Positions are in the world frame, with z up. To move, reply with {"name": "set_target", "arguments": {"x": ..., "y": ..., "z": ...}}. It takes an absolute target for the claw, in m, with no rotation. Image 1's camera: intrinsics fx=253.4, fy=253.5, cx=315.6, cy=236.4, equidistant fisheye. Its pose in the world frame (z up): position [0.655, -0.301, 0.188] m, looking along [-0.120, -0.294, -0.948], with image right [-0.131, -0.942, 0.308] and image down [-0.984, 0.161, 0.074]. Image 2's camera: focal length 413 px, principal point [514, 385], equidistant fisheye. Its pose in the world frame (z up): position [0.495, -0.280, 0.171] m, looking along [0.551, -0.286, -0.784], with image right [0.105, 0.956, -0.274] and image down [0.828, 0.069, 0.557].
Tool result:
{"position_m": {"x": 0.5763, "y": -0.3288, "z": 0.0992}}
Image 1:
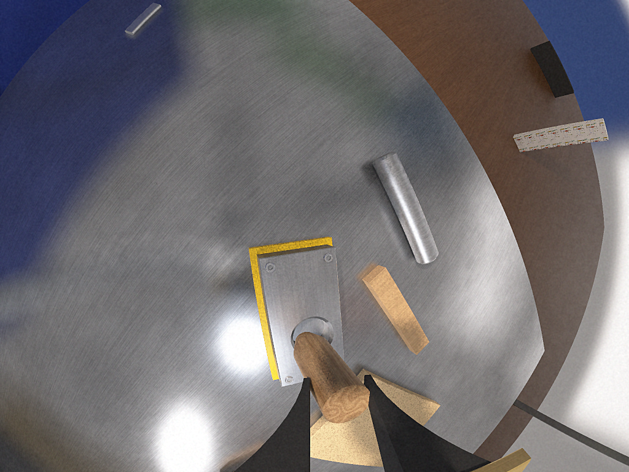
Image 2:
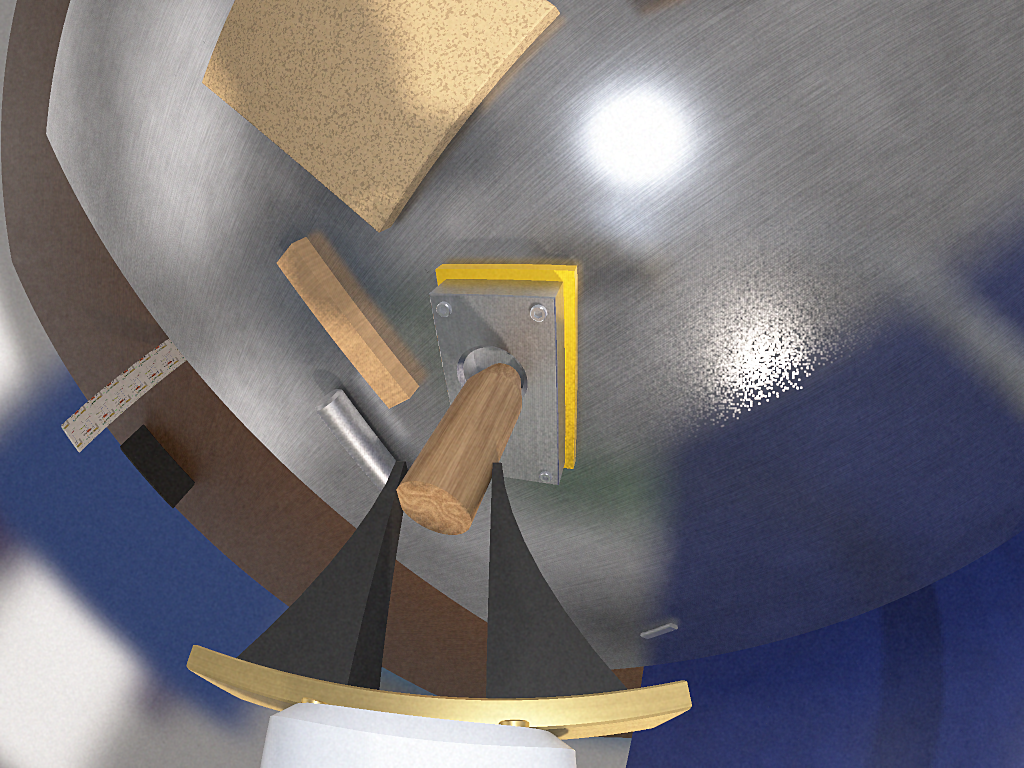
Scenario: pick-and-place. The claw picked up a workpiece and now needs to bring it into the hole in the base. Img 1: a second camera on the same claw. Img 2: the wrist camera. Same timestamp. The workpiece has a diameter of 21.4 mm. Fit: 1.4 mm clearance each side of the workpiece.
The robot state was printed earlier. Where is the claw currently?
{"x": 0.5763, "y": -0.3288, "z": 0.0992}
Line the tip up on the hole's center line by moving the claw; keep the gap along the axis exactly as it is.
{"name": "set_target", "arguments": {"x": 0.5773, "y": -0.3340, "z": 0.0992}}
